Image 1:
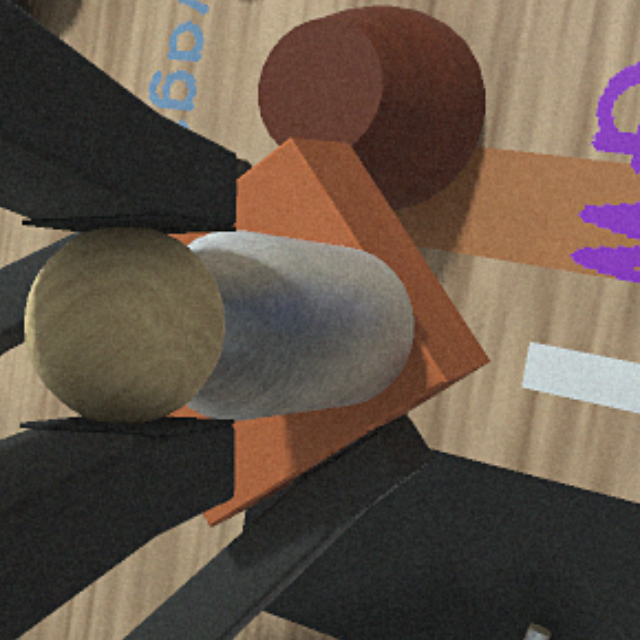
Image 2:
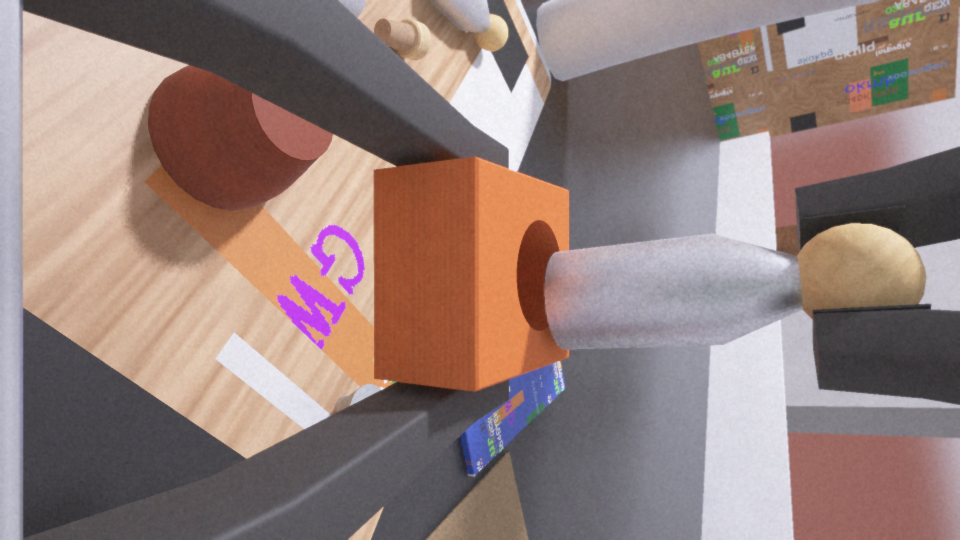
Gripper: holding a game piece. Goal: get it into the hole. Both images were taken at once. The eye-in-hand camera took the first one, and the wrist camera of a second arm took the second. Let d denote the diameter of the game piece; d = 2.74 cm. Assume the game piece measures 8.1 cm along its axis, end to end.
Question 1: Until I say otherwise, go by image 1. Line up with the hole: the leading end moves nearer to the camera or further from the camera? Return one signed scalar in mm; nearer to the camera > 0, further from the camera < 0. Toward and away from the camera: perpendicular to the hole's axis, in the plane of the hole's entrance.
-12.2

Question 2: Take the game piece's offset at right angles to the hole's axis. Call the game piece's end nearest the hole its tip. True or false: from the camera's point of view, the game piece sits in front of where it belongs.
True

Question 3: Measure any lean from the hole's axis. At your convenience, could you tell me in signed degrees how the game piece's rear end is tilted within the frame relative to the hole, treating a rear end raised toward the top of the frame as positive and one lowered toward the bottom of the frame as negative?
+6°

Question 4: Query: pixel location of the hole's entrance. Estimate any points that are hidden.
[274, 323]

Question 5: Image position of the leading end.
[338, 326]

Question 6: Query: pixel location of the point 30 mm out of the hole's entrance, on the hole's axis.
[195, 341]

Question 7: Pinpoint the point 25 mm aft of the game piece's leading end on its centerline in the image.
[276, 325]

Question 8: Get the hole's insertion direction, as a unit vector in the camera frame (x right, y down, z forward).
[0.48, -0.09, 0.87]

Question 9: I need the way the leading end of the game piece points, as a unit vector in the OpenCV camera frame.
[0.50, 0.01, 0.87]

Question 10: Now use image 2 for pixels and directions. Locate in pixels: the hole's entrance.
[541, 275]

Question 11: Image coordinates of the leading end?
[561, 300]

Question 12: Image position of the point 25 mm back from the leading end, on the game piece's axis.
[652, 293]

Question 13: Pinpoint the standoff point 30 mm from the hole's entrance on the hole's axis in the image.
[657, 275]

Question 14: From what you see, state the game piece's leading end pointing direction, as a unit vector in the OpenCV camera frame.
[-0.88, 0.09, 0.47]

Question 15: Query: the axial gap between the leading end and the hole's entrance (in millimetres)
1.5

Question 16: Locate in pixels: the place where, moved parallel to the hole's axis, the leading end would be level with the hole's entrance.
[556, 300]

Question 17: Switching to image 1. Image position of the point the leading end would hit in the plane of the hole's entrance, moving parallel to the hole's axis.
[341, 325]

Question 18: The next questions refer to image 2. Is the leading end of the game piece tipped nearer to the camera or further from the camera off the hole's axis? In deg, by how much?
2° nearer

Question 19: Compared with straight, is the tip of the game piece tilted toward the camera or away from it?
The tip is tilted 2° toward the camera.

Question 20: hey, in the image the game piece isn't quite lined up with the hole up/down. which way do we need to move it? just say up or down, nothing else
up
